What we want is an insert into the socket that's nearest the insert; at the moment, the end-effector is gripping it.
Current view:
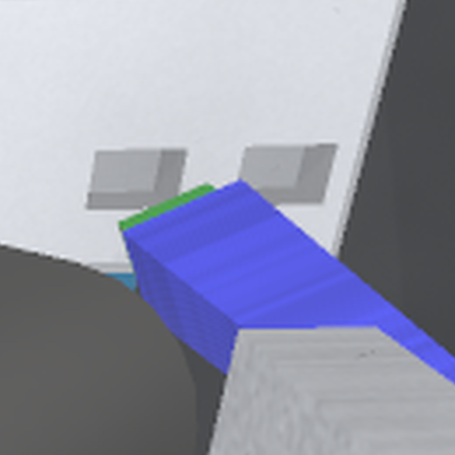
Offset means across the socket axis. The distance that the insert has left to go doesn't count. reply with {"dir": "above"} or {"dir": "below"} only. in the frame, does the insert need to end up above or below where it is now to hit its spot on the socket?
{"dir": "above"}
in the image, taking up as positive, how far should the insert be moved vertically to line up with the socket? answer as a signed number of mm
+3.6 mm
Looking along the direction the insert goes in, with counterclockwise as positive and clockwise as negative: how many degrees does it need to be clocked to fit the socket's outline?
-26°
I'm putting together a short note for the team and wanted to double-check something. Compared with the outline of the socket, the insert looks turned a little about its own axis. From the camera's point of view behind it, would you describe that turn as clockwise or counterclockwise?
Counterclockwise
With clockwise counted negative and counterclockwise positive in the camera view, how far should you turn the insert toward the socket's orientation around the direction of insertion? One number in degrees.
-26°
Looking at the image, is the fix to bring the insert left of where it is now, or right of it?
The fix is to bring it left.
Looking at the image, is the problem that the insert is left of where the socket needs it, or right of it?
It's right of it.
